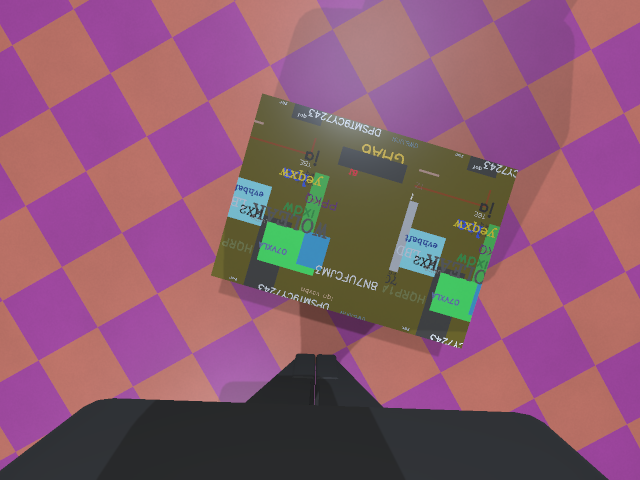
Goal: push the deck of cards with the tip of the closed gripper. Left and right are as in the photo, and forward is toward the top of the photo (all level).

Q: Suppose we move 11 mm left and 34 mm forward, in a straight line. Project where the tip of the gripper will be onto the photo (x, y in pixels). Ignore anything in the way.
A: [289, 287]

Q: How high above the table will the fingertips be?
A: 6 mm

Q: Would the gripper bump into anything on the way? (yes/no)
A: yes

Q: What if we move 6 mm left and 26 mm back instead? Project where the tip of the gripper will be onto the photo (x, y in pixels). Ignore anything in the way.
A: [300, 428]

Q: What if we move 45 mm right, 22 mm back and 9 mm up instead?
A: [428, 433]

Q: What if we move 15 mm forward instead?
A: [315, 332]
